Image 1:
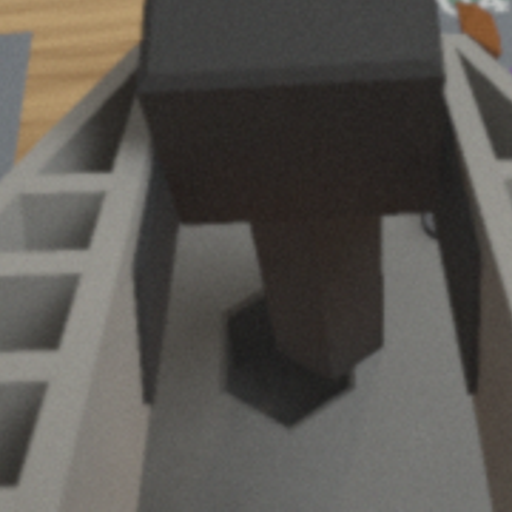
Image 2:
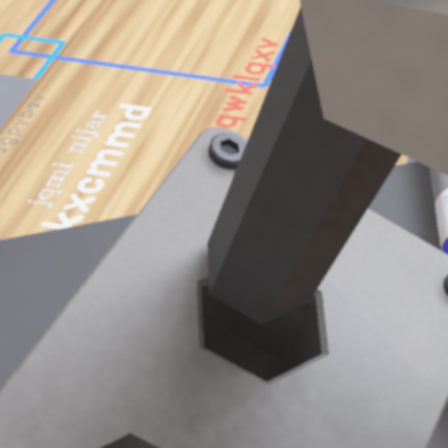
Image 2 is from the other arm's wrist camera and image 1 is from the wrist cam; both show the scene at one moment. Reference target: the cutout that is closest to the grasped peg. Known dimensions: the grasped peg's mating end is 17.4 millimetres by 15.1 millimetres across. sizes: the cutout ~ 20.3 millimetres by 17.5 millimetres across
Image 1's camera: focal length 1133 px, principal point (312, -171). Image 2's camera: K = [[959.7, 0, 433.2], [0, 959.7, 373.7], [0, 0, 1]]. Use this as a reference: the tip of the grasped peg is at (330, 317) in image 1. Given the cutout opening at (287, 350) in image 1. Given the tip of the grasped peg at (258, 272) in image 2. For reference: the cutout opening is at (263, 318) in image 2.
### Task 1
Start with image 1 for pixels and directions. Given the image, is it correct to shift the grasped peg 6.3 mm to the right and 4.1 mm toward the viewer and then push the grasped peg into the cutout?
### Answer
Not yet. That move goes the wrong way. Swing the grasped peg's back end 2.6 degrees to the right and 2.3 degrees away from the viewer, pivoting on its tip. Shift the grasped peg 6.3 mm to the left and 4.1 mm toward the viewer. Then slide it straight in.
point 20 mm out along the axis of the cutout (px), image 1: (283, 294)
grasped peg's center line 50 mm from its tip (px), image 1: (312, 166)
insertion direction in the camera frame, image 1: [0.01, 0.69, 0.72]
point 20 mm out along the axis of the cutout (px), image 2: (298, 242)
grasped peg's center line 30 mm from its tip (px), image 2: (317, 156)
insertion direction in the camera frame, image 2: [-0.38, 0.45, 0.81]
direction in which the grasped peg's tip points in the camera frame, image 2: [-0.40, 0.40, 0.83]
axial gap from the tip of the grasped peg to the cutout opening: 0.7 mm
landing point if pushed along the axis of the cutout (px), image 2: (257, 275)
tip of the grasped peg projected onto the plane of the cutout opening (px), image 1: (330, 319)
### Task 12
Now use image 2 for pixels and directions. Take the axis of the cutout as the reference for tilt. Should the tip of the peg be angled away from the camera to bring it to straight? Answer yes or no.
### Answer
no
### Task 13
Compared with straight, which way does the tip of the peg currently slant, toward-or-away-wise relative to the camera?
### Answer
Away from the camera
